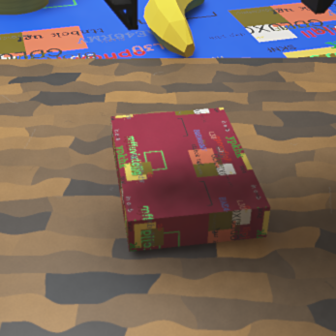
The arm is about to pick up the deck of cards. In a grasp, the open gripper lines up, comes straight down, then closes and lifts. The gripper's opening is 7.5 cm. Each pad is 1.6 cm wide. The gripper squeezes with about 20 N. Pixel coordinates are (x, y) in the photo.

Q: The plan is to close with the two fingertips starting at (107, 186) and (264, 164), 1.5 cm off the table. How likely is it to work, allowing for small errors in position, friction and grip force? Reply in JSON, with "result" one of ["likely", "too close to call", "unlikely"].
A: {"result": "too close to call"}
